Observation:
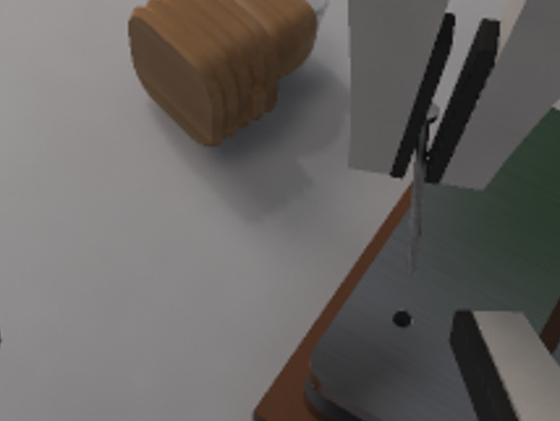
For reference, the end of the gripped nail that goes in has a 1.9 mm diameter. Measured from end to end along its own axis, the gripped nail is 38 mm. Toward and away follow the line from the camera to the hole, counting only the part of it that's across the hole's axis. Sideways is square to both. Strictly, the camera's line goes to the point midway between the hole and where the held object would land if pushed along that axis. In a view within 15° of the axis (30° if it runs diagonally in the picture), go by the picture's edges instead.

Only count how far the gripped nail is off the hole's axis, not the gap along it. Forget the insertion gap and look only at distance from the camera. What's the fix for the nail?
Move it away from the camera.
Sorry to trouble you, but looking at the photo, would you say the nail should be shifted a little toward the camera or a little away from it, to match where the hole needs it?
away
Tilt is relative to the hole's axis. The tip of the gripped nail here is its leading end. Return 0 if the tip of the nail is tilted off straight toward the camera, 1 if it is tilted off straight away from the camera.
0
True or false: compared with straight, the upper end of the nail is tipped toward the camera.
False
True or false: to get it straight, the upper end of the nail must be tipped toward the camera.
True
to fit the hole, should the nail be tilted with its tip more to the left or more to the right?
left
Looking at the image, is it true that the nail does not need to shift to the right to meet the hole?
No
